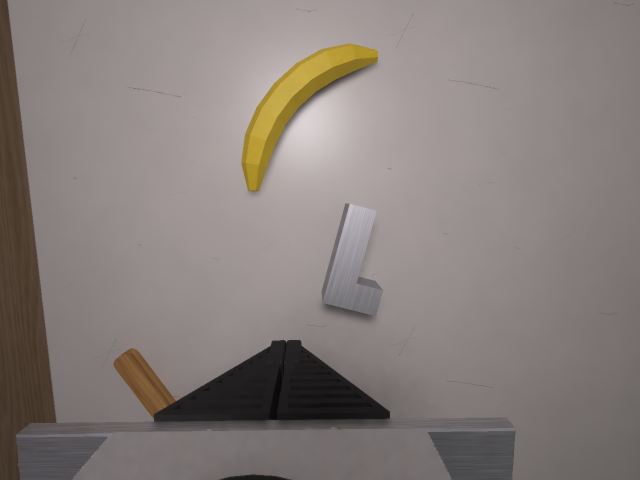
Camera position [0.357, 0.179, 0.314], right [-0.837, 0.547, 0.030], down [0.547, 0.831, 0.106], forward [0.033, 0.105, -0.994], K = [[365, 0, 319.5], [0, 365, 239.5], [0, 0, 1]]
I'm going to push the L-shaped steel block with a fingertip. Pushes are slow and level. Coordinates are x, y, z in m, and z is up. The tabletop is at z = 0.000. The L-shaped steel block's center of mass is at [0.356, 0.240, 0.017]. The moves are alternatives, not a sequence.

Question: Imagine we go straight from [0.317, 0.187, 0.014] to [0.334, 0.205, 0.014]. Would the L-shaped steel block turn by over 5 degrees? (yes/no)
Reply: no

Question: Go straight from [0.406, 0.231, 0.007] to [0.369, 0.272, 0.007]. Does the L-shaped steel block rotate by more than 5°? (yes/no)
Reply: yes

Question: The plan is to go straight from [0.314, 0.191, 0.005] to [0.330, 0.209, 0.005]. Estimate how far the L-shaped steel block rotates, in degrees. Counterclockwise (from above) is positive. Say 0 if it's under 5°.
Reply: 0

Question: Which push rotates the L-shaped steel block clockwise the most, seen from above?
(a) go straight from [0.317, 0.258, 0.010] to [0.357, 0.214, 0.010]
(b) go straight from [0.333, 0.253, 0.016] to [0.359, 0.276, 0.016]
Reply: (b)
